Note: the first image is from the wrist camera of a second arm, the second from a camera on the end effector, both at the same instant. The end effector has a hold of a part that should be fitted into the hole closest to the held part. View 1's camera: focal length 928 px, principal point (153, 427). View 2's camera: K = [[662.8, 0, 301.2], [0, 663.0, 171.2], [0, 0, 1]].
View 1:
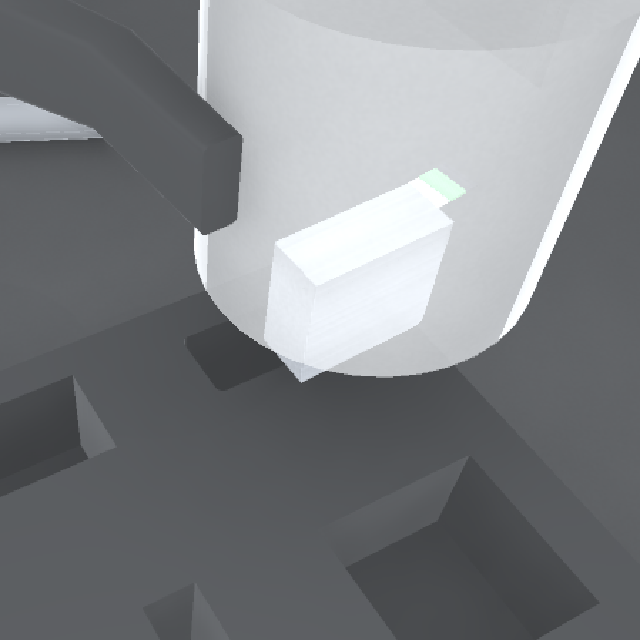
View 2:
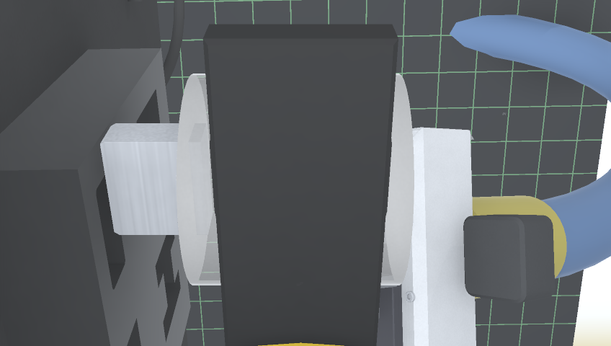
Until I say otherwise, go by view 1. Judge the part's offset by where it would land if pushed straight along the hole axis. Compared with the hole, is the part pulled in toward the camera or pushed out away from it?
Pushed out

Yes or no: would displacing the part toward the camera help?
Yes

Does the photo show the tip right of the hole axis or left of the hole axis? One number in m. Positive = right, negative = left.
0.0127

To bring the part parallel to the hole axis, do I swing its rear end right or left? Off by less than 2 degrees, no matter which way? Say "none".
none

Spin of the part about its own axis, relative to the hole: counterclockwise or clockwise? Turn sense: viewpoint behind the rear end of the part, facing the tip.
counterclockwise

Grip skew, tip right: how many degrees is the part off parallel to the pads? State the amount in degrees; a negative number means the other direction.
0

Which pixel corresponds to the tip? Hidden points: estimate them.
(342, 333)

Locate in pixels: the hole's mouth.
(271, 335)

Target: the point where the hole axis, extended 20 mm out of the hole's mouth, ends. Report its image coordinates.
(282, 256)

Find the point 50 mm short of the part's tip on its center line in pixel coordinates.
(394, 99)

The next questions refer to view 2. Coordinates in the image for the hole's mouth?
(111, 229)

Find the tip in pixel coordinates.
(112, 179)

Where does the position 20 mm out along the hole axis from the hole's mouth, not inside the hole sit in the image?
(187, 227)

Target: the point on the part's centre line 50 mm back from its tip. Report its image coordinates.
(301, 179)

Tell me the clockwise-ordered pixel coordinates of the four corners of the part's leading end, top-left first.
(111, 125), (123, 210), (114, 232), (100, 144)

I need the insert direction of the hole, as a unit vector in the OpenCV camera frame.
[-1.00, 0.02, 0.01]

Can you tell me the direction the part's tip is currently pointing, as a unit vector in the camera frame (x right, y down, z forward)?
[-1.00, 0.00, 0.00]

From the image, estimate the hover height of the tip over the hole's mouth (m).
0.0004 m

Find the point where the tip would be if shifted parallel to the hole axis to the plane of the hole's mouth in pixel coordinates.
(111, 179)

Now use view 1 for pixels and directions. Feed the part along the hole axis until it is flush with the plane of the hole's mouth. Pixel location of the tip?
(342, 335)
